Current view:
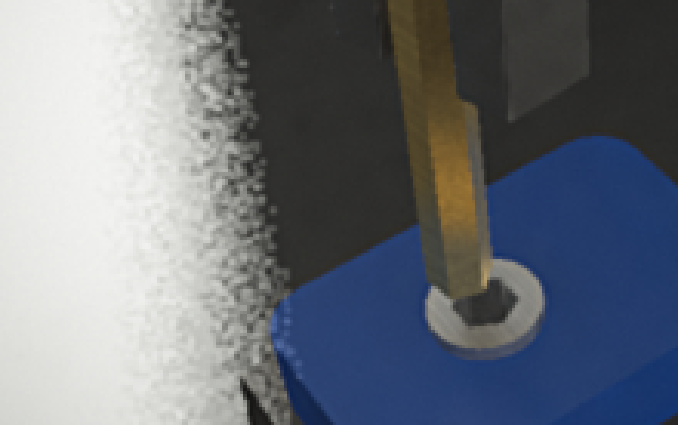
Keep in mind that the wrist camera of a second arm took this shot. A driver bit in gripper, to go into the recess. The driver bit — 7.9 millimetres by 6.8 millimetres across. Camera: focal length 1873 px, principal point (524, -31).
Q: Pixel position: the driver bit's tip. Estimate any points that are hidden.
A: (460, 275)

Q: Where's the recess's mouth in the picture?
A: (484, 302)

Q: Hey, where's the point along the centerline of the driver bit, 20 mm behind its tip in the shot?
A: (446, 162)

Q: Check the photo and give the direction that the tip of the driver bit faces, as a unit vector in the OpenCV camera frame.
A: [0.05, 0.73, 0.68]

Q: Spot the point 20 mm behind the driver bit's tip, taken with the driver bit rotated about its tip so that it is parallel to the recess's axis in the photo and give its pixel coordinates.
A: (438, 152)

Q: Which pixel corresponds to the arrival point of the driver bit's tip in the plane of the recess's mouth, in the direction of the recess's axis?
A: (466, 312)

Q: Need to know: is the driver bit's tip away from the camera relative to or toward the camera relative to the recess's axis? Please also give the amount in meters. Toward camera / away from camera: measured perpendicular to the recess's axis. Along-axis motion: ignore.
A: 0.0010 m toward

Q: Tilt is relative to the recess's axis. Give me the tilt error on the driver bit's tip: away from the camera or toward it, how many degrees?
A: Away from the camera, 5°

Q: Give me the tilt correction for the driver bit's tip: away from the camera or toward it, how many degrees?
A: Toward the camera, 5°

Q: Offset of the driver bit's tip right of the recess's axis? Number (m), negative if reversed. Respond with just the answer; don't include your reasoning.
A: -0.0023

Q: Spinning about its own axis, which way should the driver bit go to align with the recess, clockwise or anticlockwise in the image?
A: It should go clockwise.

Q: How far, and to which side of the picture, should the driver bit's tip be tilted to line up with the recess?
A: 2° to the right
